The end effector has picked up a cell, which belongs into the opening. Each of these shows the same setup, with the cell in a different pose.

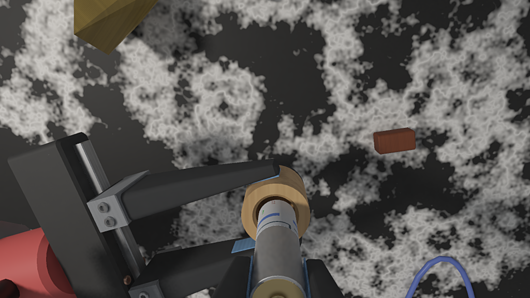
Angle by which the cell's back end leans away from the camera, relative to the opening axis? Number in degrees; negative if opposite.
-2

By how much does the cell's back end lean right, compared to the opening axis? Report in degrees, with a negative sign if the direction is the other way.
0

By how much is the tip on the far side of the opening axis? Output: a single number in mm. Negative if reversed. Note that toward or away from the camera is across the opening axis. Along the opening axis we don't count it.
-0.3

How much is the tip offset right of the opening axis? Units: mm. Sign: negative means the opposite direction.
0.7
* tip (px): (277, 217)

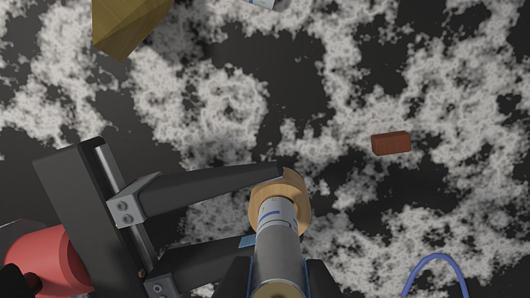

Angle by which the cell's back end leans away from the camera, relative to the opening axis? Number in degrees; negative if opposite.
0

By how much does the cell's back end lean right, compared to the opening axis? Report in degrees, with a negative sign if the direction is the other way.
0

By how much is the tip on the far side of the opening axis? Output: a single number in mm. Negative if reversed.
-7.7

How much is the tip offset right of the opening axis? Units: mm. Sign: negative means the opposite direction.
-1.2
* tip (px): (277, 213)

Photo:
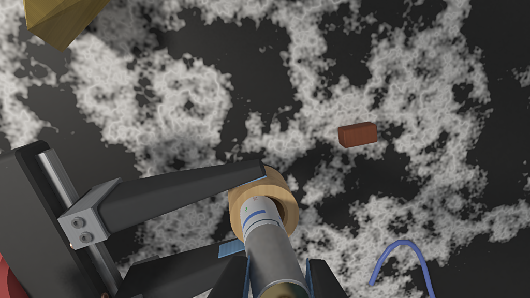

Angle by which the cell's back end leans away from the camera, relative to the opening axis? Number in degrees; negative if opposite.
0

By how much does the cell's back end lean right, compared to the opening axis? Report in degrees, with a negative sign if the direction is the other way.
0

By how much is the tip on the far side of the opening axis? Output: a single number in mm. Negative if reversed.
-3.6

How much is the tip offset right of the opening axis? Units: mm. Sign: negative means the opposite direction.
-2.6
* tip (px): (258, 212)
